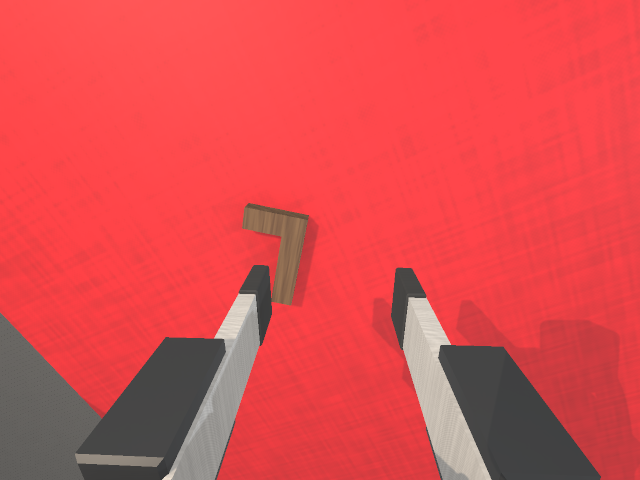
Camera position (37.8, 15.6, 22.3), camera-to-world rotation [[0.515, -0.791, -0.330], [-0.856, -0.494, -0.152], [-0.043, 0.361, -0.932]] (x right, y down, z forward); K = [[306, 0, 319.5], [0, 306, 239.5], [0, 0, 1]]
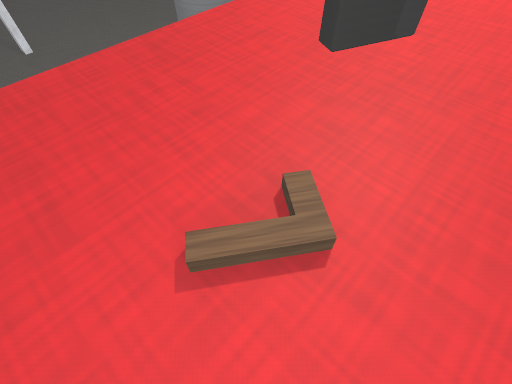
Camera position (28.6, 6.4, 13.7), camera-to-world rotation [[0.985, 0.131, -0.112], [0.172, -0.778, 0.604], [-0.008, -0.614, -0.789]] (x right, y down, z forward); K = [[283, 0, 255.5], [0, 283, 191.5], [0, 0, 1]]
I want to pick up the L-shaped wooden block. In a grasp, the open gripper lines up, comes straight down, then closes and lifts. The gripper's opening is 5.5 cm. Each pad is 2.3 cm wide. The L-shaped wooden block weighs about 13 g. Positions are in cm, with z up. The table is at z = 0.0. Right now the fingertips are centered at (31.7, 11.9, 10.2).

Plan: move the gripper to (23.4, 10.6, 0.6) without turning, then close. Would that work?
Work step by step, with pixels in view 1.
Open fingertips: (261, 311) and (326, 312)
Their height above the table: 0.6 cm
Way in: clear.
The fingers overlap it by 0.7 cm from their tips.
They only catch its edge, so the first finger pushes it aside.
Answer: No.
